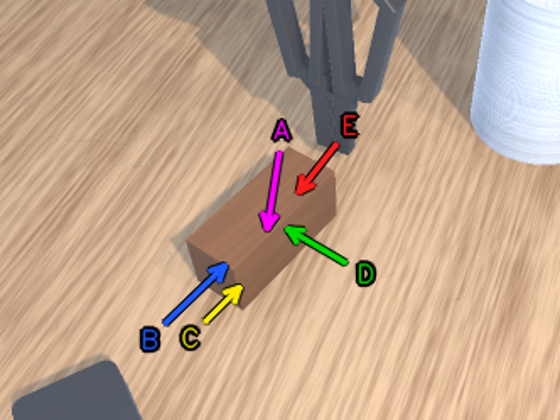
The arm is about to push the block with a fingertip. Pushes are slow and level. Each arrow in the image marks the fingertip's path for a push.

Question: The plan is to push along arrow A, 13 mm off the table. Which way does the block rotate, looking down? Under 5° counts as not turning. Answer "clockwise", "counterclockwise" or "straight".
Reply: clockwise
